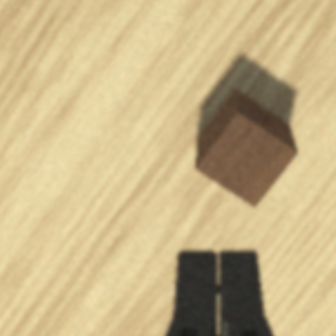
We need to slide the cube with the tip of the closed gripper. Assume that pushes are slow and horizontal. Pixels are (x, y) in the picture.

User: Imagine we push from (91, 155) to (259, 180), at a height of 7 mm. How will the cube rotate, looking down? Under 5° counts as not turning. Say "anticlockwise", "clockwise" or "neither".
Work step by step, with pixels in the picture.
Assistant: In the picture, it goes mostly right.
The center of mass is at (244, 146). Projected to the push's height, it's at (244, 140).
The push's line passes below the center of mass.
Pushing right, below the center of mass, turns it counterclockwise.
Answer: anticlockwise
